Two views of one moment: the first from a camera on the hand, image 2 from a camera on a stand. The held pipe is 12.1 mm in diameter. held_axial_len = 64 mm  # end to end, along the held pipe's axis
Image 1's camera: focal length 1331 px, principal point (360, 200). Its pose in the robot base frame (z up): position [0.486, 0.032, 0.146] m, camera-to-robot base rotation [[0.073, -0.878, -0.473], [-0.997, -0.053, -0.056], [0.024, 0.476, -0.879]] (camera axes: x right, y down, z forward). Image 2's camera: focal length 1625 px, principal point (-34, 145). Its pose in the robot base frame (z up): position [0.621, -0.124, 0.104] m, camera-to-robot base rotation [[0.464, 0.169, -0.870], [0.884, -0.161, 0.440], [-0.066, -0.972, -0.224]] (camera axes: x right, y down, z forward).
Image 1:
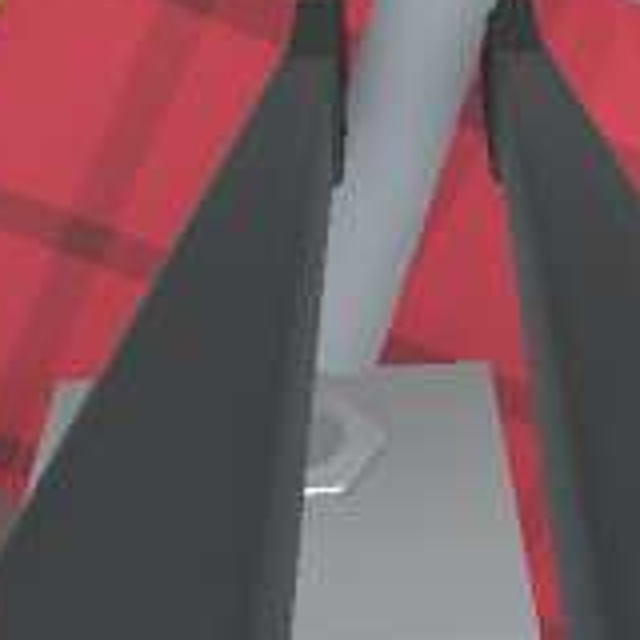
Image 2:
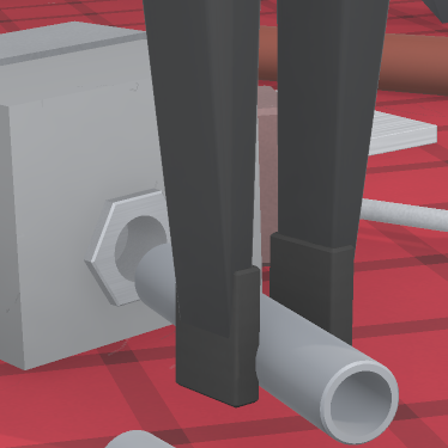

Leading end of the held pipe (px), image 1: (329, 342)
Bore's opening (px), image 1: (294, 437)
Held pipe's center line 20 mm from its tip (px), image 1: (374, 196)
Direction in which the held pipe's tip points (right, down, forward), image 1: [-0.26, 0.85, 0.46]
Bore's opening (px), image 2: (141, 248)
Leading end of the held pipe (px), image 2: (166, 276)
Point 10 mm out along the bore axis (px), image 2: (178, 260)
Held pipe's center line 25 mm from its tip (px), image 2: (231, 319)
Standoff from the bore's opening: 12.6 mm
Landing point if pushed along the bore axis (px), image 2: (120, 261)
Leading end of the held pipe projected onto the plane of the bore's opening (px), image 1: (335, 428)
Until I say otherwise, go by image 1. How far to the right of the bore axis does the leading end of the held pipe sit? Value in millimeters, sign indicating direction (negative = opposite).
5.0
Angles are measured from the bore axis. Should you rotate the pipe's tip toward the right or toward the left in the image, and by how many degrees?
Toward the right, 17°
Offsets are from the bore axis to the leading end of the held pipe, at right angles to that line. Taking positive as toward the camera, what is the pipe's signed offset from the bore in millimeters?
-1.1 mm
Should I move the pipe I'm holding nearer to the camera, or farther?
I should move it nearer.
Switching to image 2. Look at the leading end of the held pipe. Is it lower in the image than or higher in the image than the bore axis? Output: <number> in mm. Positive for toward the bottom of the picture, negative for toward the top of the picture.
3.3
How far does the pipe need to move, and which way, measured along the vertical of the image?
3.3 mm toward the top
